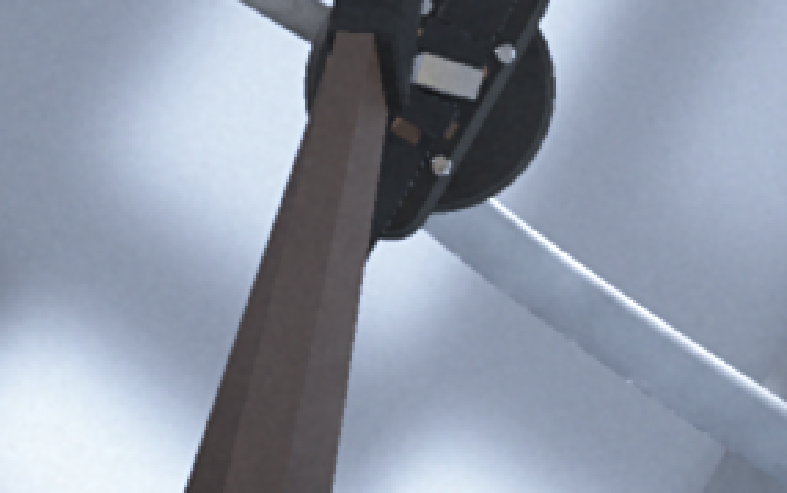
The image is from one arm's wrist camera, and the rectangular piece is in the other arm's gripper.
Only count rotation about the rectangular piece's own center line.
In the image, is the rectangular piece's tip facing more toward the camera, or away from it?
Toward
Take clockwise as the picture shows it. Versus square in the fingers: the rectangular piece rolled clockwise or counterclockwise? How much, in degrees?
12.9° counterclockwise
